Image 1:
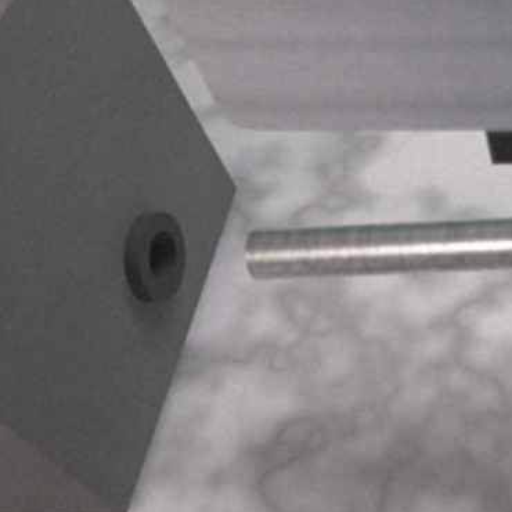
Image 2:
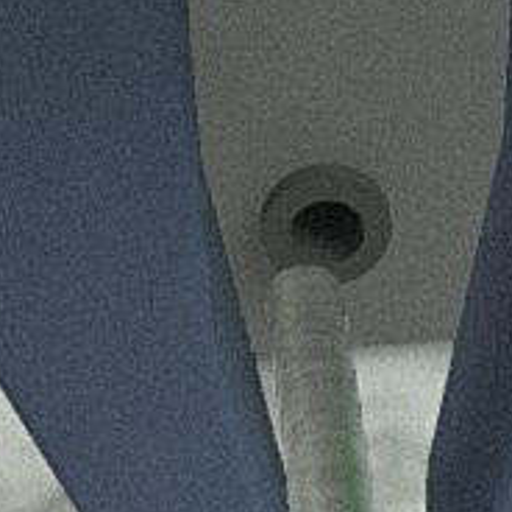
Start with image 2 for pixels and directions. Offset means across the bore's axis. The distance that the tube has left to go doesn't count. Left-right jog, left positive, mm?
-3.4 mm

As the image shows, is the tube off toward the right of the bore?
No

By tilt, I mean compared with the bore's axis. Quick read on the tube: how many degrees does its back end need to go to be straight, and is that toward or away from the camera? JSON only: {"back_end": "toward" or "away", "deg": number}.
{"back_end": "away", "deg": 4}

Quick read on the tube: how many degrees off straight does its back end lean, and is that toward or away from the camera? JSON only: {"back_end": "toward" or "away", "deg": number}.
{"back_end": "toward", "deg": 4}

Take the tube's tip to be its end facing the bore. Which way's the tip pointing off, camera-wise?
Away from the camera.

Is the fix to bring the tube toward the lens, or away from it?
Away from the lens, 6.6 mm.

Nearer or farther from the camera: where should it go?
farther
